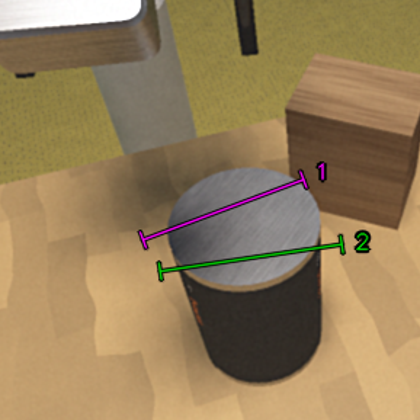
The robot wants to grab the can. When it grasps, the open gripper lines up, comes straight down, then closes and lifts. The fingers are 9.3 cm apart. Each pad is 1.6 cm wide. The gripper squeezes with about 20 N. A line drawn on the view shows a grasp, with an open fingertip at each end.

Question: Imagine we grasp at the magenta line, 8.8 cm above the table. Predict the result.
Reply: It slips out as the fingers close.
